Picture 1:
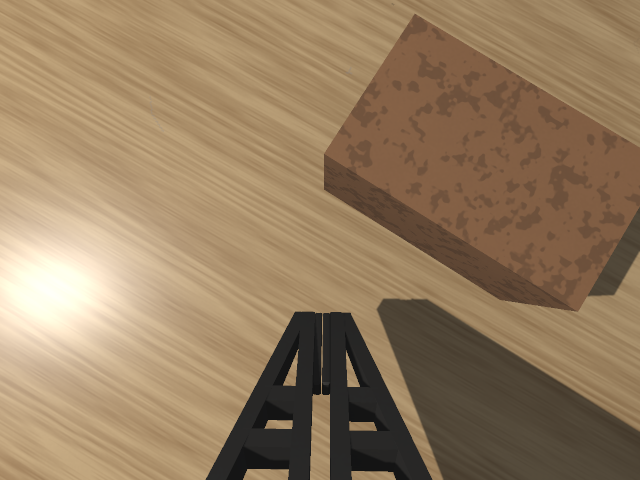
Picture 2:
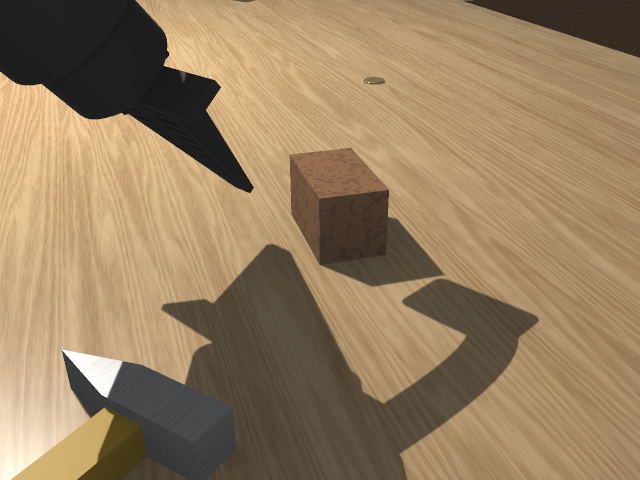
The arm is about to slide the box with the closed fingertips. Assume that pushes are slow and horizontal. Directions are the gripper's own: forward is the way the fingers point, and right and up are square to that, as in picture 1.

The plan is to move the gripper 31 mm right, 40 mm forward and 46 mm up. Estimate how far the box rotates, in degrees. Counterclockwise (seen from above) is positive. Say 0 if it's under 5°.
-44
